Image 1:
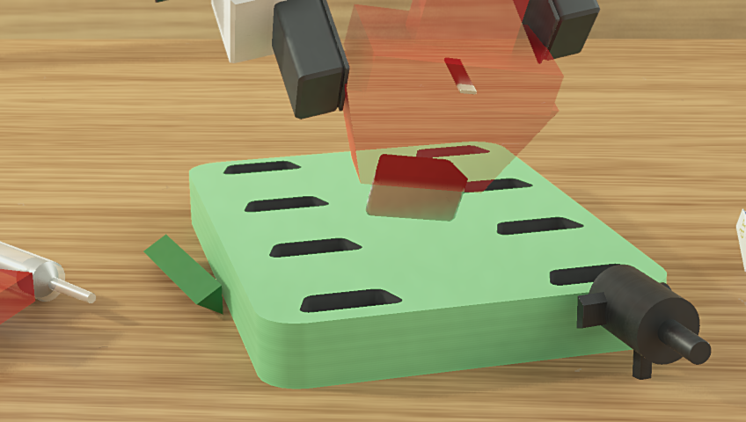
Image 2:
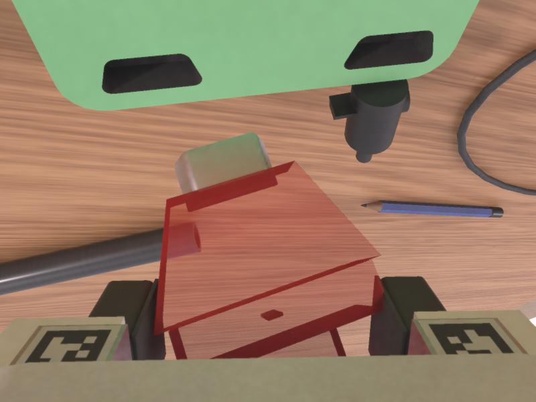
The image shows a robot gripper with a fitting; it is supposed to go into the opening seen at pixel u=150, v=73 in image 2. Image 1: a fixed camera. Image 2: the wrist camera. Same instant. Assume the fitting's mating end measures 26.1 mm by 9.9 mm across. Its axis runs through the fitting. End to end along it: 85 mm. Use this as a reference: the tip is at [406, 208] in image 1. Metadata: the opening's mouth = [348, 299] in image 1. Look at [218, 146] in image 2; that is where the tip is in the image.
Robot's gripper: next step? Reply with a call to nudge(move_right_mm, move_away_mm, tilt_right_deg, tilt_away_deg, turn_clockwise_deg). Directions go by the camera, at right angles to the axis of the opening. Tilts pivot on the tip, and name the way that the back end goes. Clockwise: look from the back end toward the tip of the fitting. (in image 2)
nudge(-16.5, -2.4, -11, -19, 0)

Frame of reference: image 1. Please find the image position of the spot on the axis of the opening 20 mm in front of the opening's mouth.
[346, 232]

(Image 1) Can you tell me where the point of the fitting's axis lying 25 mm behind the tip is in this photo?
[429, 132]

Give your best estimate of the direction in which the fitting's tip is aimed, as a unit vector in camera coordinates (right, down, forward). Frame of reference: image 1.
[-0.23, 0.81, 0.54]

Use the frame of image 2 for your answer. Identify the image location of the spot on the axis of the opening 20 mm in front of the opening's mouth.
[154, 128]

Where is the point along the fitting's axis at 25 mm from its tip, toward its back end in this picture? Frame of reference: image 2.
[247, 233]

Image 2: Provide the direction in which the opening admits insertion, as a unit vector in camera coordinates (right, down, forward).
[-0.18, -0.86, 0.48]

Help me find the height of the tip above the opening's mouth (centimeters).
2.63

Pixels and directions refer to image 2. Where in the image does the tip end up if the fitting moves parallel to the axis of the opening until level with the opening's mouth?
[207, 76]

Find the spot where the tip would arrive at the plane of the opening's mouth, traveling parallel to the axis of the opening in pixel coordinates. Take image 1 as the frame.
[407, 297]

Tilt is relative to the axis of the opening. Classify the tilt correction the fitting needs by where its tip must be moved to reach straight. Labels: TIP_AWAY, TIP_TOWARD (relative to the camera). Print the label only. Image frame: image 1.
TIP_TOWARD

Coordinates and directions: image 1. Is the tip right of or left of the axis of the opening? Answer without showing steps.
Right

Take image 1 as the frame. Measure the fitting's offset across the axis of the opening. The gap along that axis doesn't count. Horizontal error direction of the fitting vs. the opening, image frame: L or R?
R
